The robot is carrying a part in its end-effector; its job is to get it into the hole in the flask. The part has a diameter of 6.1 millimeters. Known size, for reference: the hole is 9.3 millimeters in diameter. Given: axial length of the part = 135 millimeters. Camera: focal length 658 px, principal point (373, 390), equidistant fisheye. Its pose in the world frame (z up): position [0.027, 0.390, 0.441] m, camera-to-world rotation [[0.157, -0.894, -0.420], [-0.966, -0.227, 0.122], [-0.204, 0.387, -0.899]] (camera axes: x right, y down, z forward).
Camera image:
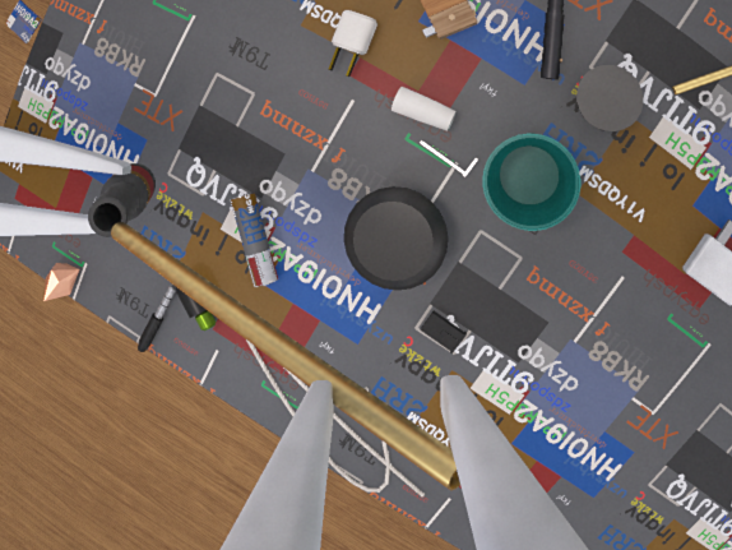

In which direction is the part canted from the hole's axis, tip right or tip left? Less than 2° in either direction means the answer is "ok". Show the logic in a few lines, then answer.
Tip at (120, 231)
50 mm back along its center line: (201, 290)
If it were straight, that would be at (90, 278)
The difference has a component of 104.2 px right
At about 4.0 px/mm, that's 104.2 / 4.0 = 26.0 mm
Its tail end leans asin(26.0 / 50) = 31° that way, so its tip points left
Final answer: Left
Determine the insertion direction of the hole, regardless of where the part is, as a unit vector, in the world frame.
[0.00, 0.41, -0.91]
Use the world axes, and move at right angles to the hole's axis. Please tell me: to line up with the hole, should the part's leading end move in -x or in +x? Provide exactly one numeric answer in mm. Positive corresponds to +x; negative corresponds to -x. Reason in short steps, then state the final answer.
Move right ≈ -4.3 mm, along [0.16, -0.90, -0.41]
Move down in the image ≈ -4.1 mm, along [-0.99, -0.15, -0.07]
x: -4.3 × 0.16 + -4.1 × -0.99 = 3.4 mm
Final answer: +3.4
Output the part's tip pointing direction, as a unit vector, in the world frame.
[0.08, 0.84, -0.54]
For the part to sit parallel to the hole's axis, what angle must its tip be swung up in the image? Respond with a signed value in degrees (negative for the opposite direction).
-10
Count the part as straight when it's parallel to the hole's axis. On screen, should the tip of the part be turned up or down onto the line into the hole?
down
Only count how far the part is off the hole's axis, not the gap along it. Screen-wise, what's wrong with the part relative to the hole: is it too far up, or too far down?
It's too far down on the screen.
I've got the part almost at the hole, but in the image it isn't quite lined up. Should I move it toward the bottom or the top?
top
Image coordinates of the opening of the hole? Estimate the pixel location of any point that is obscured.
(107, 217)
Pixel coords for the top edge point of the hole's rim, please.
(105, 203)
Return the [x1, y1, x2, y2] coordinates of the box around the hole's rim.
[93, 202, 121, 231]
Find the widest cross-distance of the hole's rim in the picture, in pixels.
29
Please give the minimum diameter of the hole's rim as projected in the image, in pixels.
28
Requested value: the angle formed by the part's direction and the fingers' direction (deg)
45
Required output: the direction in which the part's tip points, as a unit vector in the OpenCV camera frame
[-0.69, -0.47, 0.55]
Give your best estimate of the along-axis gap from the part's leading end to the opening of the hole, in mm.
4.1
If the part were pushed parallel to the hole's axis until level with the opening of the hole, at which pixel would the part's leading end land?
(121, 228)
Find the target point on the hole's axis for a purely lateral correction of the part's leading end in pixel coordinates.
(105, 220)
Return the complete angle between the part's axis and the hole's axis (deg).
33
